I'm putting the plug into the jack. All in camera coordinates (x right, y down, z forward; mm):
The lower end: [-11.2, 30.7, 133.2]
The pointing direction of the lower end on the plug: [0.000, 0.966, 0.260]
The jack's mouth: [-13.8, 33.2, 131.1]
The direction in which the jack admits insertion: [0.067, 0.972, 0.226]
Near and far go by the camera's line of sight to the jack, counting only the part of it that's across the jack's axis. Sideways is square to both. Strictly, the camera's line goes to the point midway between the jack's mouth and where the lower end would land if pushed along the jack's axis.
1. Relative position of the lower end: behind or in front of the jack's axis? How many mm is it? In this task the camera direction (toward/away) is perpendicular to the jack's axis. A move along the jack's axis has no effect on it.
behind, 2.1 mm
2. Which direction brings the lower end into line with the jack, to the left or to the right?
left
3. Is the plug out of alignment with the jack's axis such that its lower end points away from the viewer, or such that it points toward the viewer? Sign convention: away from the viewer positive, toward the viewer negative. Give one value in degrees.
3
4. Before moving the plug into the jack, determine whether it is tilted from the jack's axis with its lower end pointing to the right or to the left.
left
